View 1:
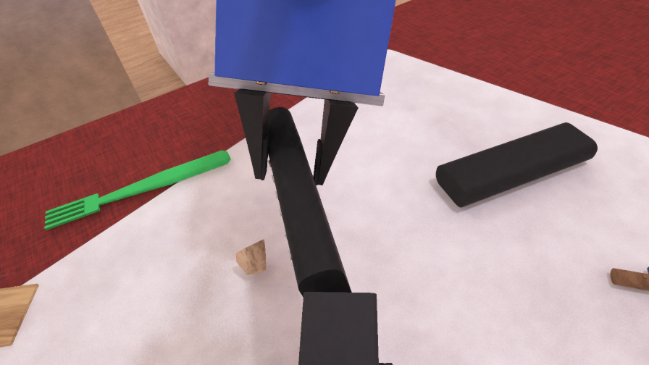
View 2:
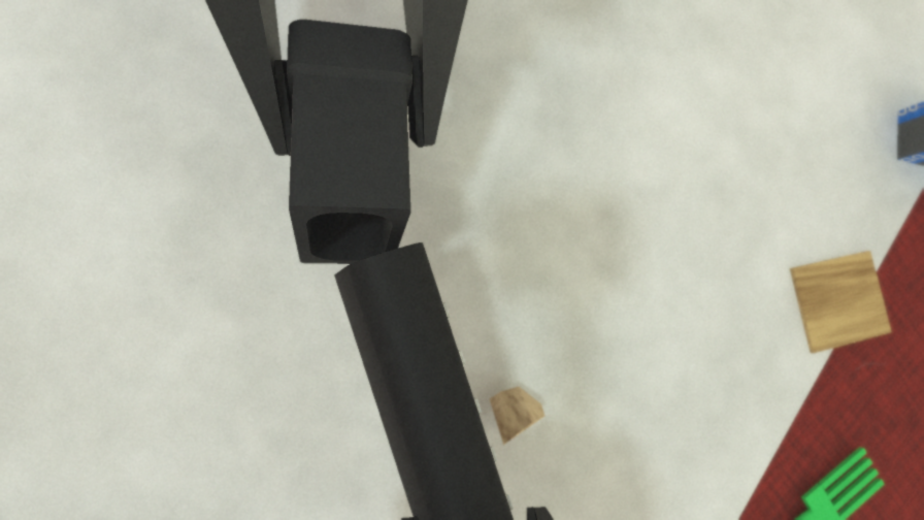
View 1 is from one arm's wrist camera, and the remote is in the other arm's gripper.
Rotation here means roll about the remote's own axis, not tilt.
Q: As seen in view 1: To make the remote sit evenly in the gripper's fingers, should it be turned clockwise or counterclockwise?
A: clockwise
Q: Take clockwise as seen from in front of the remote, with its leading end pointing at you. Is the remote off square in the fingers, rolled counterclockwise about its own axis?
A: yes
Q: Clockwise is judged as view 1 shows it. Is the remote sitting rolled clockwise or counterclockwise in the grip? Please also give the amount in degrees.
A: counterclockwise, 21.9°
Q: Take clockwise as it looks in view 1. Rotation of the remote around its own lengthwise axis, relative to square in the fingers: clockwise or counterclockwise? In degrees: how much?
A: counterclockwise, 21.9°
